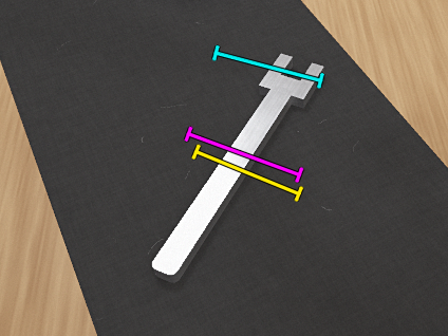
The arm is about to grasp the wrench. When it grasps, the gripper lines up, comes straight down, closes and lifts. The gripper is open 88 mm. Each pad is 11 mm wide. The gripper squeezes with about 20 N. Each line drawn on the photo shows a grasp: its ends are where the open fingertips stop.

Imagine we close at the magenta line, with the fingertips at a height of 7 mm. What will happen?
It's held firmly, and lifts cleanly.
